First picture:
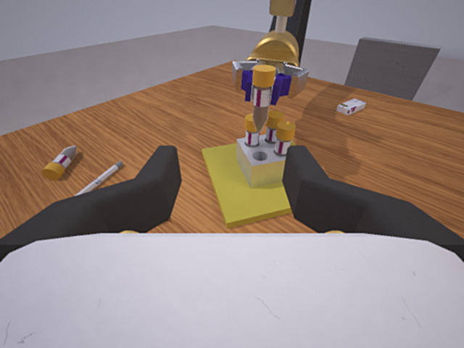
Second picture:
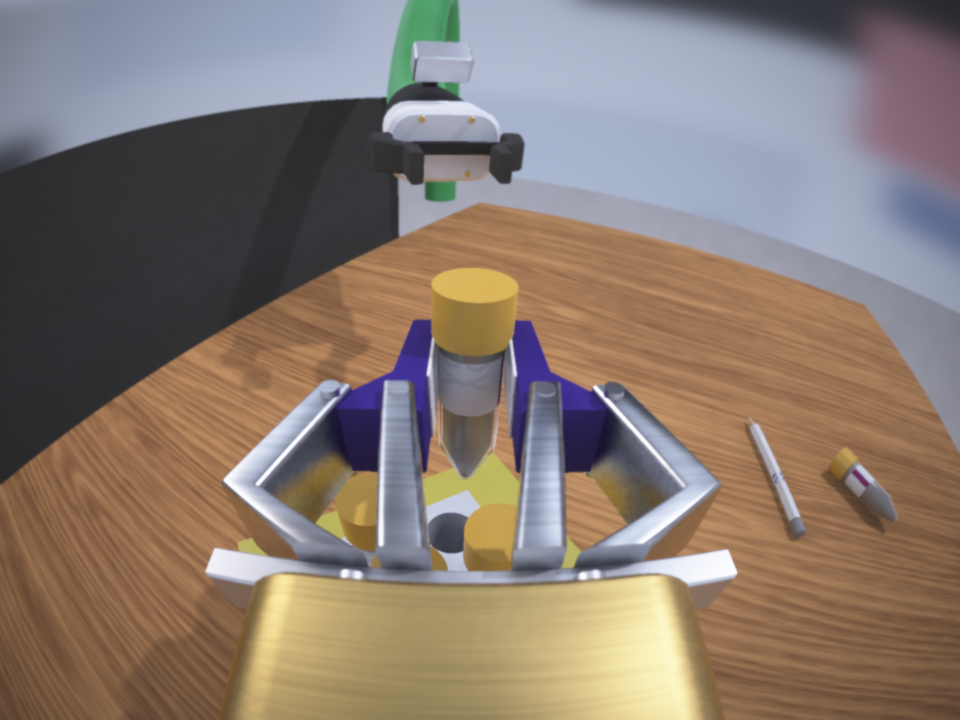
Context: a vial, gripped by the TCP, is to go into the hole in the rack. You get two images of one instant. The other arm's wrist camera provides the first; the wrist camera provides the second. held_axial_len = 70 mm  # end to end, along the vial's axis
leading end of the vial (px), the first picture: (258, 131)
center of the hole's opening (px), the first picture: (260, 155)
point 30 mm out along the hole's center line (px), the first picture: (262, 135)
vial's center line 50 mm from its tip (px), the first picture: (262, 88)
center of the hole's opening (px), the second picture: (451, 532)
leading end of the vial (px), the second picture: (465, 474)
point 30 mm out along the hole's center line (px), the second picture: (451, 484)
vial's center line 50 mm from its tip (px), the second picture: (471, 350)
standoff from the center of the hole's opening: 35 mm
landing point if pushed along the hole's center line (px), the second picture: (463, 532)
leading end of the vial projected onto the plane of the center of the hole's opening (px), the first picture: (256, 155)

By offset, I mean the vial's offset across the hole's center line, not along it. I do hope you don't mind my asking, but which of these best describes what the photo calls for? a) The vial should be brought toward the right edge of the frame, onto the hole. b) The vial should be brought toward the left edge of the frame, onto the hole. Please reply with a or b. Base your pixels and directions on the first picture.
a
